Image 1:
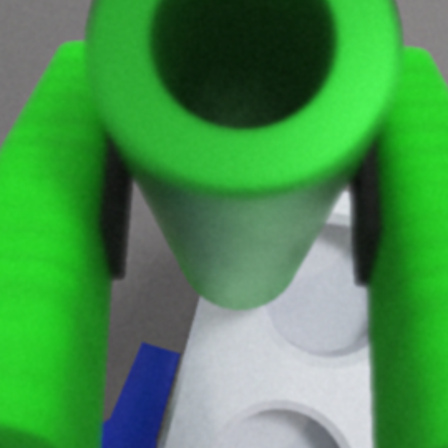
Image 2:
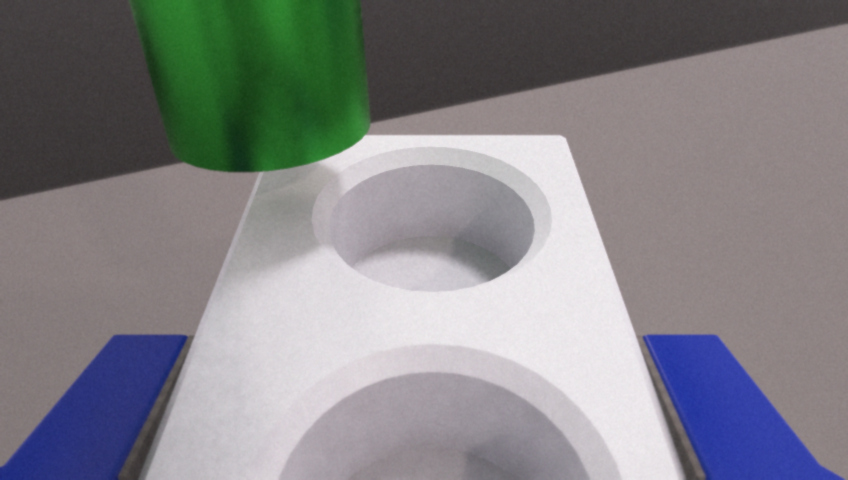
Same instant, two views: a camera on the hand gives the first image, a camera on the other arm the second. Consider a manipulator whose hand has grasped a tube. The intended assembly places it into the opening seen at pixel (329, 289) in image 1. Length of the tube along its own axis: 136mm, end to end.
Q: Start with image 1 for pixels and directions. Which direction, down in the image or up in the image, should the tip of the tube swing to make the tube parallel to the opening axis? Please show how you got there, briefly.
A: Tip at [239, 246]
50 mm back along its center line: [240, 208]
If it were straight, that would be at [238, 246]
The difference has a component of 38.6 px up in the image
At about 6.57 px/mm, that's 38.6 / 6.57 = 5.9 mm
Its tail end leans asin(5.9 / 50) = 7° that way, so its tip points down in the image
So: Up

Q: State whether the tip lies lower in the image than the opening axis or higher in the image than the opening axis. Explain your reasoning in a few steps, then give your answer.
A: Tip at [239, 246], opening at [329, 289]
Gap along the axis ≈ 10.1 mm
Pushed straight in, it lands at [239, 246]
Its miss has a component of 42.9 px up in the image
Scale that way ≈ 4.89 px/mm
Offset = 42.9 / 4.89 = 8.8 mm
So: Higher

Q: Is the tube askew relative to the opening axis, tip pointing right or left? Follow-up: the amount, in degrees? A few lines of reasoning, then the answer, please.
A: Tip at [239, 246]
50 mm back along its center line: [240, 208]
If it were straight, that would be at [238, 246]
The difference has a component of 1.9 px right
At about 6.46 px/mm, that's 1.9 / 6.46 = 0.3 mm
Its tail end leans asin(0.3 / 50) = 0° that way
So: 0°
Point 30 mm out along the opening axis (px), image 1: [342, 296]
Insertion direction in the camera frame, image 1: [0.04, 0.20, 0.98]
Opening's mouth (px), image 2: [431, 208]
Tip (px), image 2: [272, 128]
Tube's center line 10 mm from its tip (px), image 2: [258, 49]
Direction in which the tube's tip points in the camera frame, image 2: [0.03, 0.84, 0.54]
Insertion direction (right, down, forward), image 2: [0.00, 0.78, 0.63]
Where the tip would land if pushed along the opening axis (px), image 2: [284, 193]

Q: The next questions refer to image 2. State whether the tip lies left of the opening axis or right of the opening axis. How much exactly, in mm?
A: Left, 19.6 mm

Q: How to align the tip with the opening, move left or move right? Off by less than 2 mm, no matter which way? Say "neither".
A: Right
